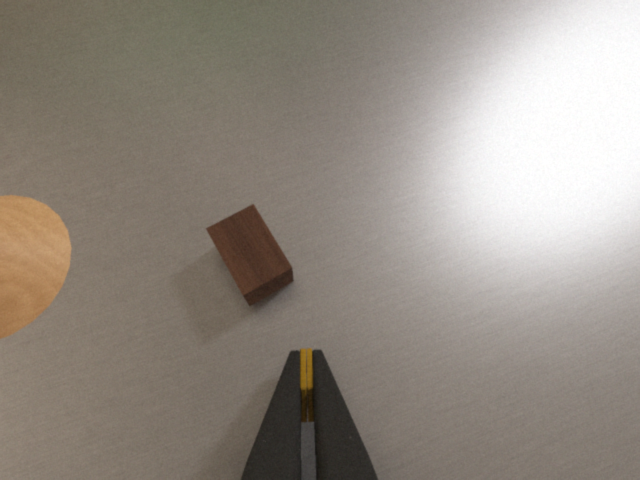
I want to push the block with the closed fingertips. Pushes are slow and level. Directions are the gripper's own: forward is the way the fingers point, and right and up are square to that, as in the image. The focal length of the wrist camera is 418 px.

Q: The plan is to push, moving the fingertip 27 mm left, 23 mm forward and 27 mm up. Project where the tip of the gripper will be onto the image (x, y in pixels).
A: (240, 278)

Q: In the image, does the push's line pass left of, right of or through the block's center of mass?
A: Left of it

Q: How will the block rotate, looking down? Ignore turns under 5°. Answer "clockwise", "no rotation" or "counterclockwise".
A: clockwise

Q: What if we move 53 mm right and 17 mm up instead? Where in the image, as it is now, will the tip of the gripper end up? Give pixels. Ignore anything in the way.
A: (442, 321)
